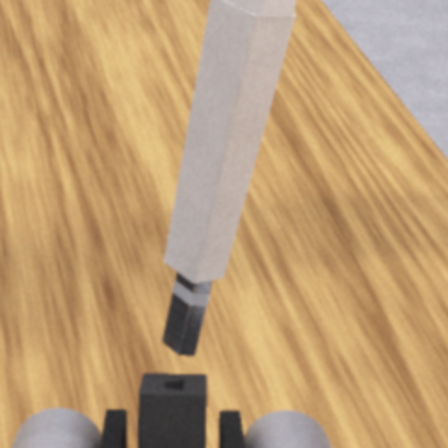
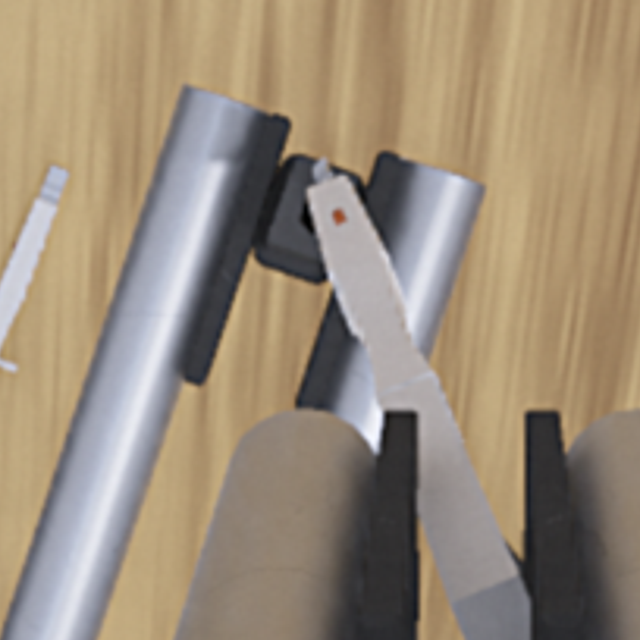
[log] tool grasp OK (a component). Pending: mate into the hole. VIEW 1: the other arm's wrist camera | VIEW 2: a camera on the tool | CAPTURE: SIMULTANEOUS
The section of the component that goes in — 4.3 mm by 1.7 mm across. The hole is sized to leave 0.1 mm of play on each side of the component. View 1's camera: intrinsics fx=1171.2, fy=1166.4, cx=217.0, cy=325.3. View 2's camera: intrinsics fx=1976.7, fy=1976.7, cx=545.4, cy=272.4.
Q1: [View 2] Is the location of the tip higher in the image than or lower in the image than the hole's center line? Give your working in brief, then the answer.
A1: Tip at (324, 179), hole at (313, 209)
Gap along the axis ≈ 3.1 mm
Pushed straight in, it lands at (323, 181)
Its miss has a component of 27.4 px up in the image
Scale that way ≈ 9.89 px/mm
Offset = 27.4 / 9.89 = 2.8 mm
So: Higher
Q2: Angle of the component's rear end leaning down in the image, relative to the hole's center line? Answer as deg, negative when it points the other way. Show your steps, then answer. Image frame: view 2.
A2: Tip at (324, 179)
50 mm back along its center line: (394, 357)
If it were straight, that would be at (351, 119)
The difference has a component of 234.8 px down in the image
At about 13.29 px/mm, that's 234.8 / 13.29 = 17.7 mm
Its rear end leans asin(17.7 / 50) = 21° that way, so its tip points up in the image
So: 21
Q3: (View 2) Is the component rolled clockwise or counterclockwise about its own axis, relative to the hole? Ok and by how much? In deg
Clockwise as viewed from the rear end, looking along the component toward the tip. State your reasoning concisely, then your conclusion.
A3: Across its tip, its midline runs from (317, 182) to (332, 176)
Matched to the hole, that would run from (317, 176) to (332, 181)
So it's rolled about 42° counterclockwise
So: 42° counterclockwise
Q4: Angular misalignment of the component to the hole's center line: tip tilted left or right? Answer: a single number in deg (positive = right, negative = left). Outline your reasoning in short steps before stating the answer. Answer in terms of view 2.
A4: Tip at (324, 179)
50 mm back along its center line: (394, 357)
If it were straight, that would be at (351, 119)
The difference has a component of 47.1 px right
At about 13.33 px/mm, that's 47.1 / 13.33 = 3.5 mm
Its rear end leans asin(3.5 / 50) = 4° that way, so its tip points left
So: -4
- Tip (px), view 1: (176, 347)
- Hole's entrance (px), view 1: (174, 383)
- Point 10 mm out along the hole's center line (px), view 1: (175, 283)
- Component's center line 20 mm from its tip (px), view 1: (217, 163)
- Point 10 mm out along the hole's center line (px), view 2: (316, 201)
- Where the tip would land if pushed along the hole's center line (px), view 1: (175, 377)
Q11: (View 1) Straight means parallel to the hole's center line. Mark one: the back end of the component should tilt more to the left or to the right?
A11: left
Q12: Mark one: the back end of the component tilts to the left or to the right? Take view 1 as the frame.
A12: right
